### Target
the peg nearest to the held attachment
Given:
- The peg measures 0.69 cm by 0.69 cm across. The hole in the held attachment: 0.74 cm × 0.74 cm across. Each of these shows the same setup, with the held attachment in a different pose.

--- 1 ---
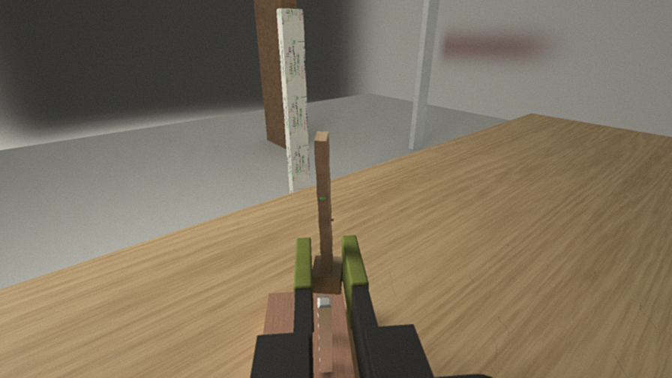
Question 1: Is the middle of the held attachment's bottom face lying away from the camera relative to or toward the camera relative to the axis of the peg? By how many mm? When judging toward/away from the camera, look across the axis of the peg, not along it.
0 mm
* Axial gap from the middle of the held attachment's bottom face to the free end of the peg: 12 mm

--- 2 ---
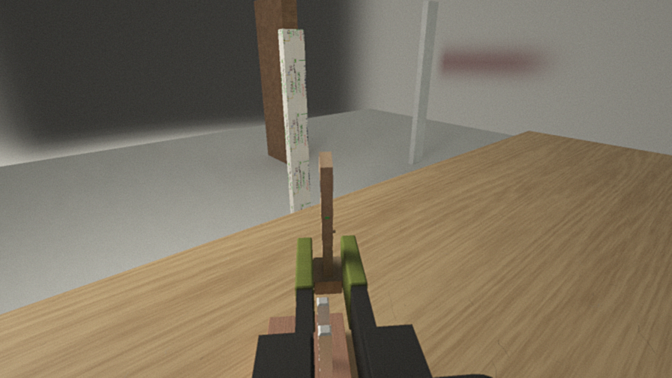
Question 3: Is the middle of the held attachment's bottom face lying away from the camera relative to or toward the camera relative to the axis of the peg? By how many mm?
Away, 4 mm
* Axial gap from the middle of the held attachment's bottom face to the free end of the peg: 27 mm

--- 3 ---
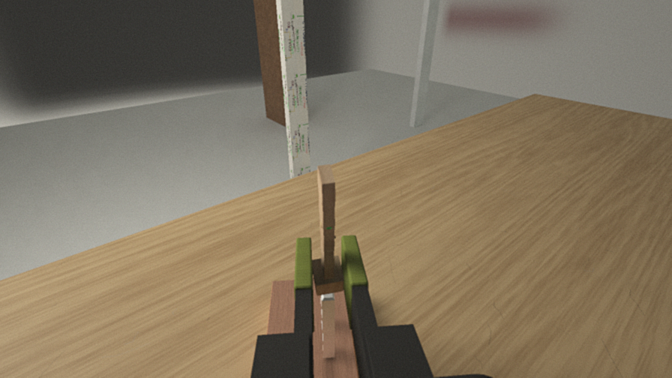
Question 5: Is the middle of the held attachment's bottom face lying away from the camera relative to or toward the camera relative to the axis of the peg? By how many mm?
Toward, 4 mm
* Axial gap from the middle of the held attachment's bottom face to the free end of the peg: 13 mm

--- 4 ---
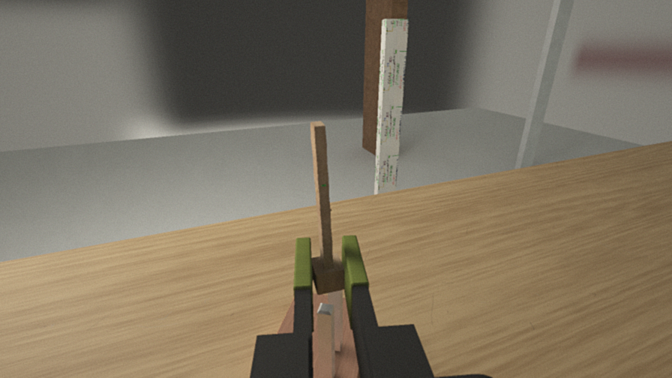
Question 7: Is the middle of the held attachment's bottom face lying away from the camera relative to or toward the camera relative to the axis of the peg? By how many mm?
Away, 4 mm
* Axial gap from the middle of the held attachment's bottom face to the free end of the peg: 11 mm

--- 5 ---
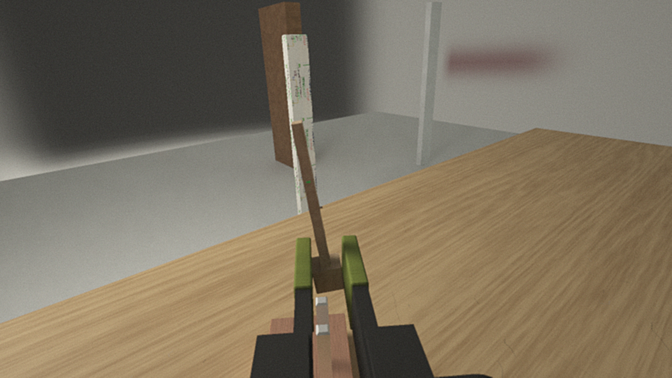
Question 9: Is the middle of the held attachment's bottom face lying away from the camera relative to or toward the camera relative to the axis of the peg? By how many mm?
0 mm
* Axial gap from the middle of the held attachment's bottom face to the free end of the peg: 28 mm

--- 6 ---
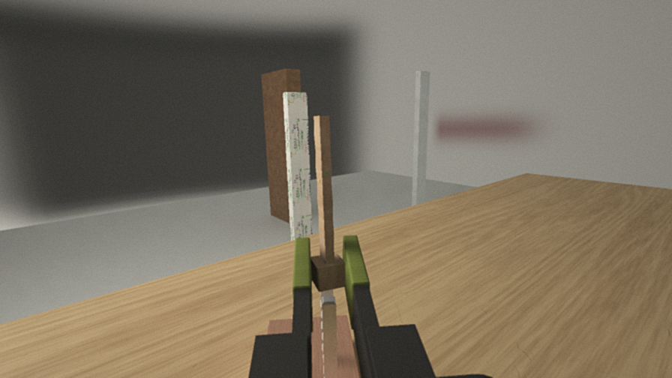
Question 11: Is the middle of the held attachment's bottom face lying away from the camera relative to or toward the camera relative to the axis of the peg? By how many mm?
Toward, 2 mm
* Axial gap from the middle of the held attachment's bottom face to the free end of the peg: 9 mm

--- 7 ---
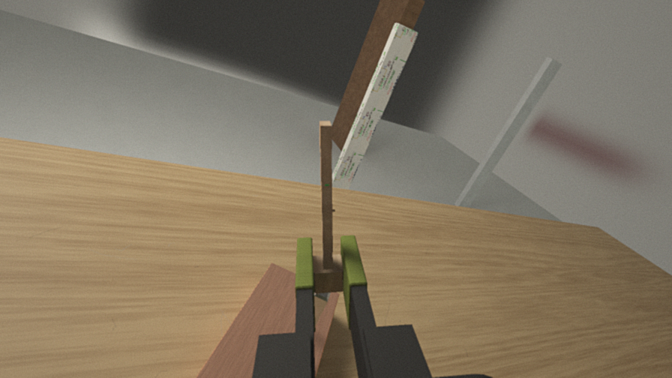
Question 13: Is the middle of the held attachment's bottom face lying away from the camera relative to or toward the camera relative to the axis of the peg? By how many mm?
0 mm
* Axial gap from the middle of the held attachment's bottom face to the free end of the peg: 6 mm
